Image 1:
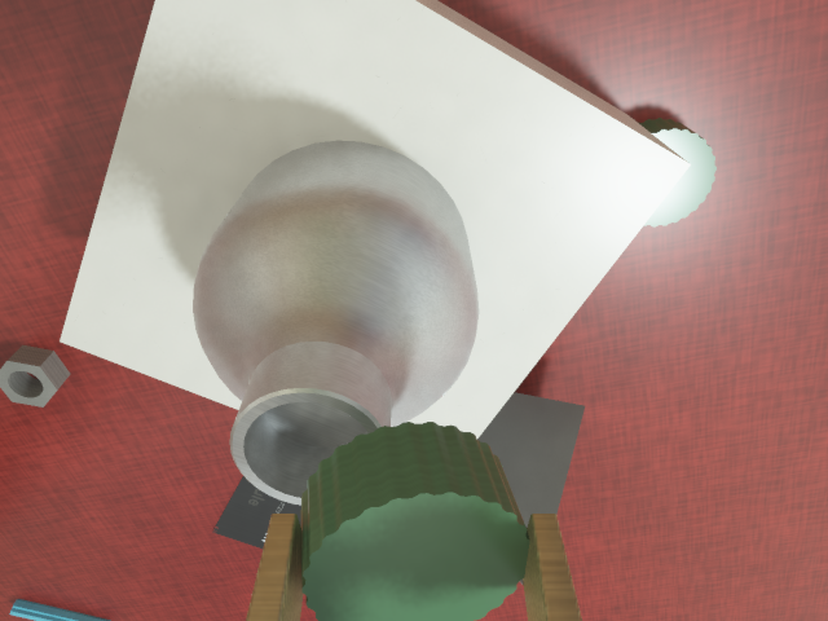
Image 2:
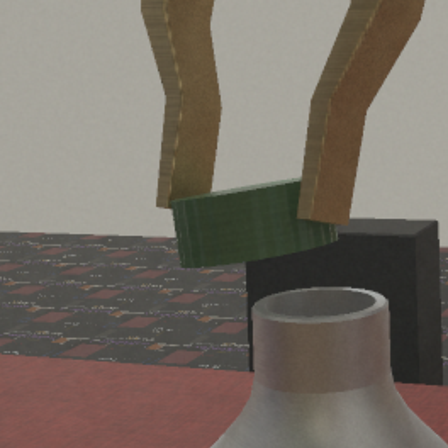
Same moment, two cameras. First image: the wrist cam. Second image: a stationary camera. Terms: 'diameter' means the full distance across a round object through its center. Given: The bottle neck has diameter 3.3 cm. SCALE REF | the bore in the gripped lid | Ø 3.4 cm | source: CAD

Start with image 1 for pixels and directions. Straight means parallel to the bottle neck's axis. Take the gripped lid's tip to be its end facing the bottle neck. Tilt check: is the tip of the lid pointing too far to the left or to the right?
left
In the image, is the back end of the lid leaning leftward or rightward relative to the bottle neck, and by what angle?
Rightward, 10°
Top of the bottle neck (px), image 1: [309, 453]
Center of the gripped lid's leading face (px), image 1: [405, 499]
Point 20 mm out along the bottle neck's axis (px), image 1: [293, 533]
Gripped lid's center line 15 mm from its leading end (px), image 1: [418, 566]
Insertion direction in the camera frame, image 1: [0.00, -0.51, 0.86]
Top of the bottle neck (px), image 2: [320, 302]
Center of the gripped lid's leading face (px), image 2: [260, 252]
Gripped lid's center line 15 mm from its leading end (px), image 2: [250, 193]
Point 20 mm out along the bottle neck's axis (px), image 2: [317, 220]
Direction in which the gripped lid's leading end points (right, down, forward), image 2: [0.16, 0.98, -0.07]
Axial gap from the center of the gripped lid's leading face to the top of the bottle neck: 10.1 mm
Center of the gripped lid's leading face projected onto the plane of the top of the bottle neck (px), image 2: [261, 292]
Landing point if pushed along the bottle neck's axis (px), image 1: [405, 462]
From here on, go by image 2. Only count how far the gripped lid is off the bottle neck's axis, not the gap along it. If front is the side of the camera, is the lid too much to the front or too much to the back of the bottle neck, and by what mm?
Too much to the back, 13.9 mm.
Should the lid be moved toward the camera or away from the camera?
toward the camera
